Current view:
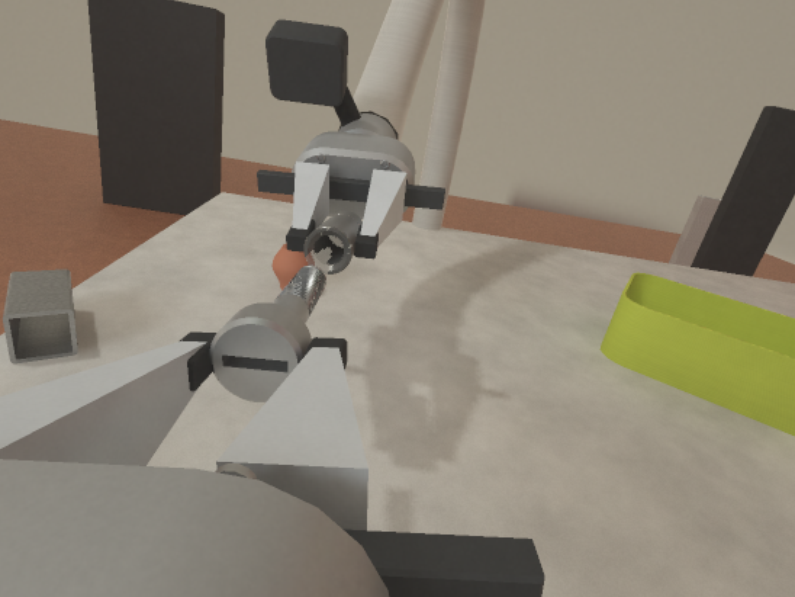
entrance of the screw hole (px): (327,251)
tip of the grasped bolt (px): (311,279)
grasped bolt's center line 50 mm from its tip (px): (275,334)
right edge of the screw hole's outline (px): (343,251)
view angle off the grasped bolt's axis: 21°
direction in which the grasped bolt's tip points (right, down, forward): [0.02, -0.31, 0.95]
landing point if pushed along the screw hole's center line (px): (318,271)
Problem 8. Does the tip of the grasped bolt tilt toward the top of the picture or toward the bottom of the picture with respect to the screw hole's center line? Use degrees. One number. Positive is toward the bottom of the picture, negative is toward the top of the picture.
-2
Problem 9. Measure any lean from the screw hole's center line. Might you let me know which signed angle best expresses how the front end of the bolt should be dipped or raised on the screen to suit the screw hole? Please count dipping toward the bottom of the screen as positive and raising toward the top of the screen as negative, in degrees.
+2°
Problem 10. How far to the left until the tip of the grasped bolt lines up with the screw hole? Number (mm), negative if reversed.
-4.3
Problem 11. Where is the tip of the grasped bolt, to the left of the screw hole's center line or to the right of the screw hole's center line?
left
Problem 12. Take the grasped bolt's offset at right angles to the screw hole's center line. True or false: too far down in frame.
True
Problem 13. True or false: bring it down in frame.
False
